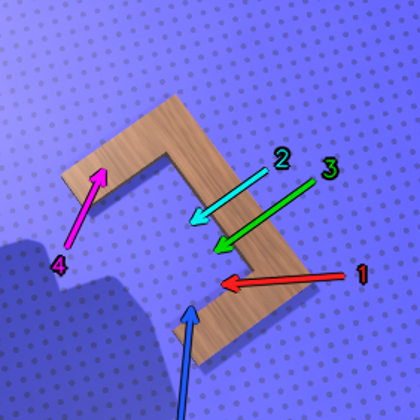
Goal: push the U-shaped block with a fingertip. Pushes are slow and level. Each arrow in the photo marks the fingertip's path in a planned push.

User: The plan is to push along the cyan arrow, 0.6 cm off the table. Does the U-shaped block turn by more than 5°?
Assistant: No
